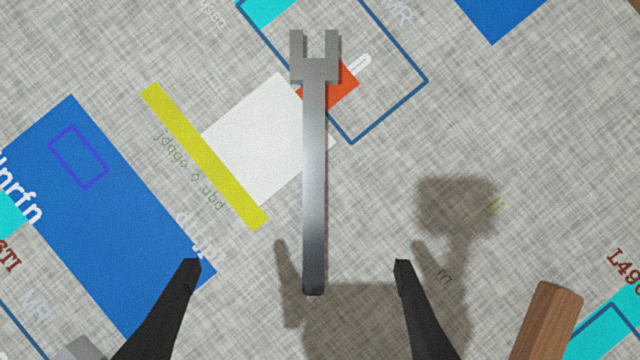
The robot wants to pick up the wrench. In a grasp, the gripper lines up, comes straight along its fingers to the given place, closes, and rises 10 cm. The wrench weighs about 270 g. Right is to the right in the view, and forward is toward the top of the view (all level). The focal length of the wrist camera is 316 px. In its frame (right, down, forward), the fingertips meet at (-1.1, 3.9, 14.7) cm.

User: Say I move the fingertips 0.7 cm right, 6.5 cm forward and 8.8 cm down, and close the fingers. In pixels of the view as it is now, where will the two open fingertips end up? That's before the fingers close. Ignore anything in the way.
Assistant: (254, 145) and (375, 146)

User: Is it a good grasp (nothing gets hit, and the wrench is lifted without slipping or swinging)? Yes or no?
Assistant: Yes

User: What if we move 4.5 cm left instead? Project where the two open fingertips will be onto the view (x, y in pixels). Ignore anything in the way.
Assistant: (103, 263) and (297, 264)

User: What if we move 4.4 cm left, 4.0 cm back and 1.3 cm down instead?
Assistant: (121, 336) and (300, 337)

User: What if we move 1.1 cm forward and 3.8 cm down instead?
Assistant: (224, 228) and (379, 229)

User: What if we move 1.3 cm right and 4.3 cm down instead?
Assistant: (248, 245) and (398, 246)

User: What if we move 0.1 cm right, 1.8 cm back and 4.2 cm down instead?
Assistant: (228, 275) and (379, 276)

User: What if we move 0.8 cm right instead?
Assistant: (218, 263) and (412, 264)

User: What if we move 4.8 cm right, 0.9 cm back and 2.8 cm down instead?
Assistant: (307, 267) and (469, 268)
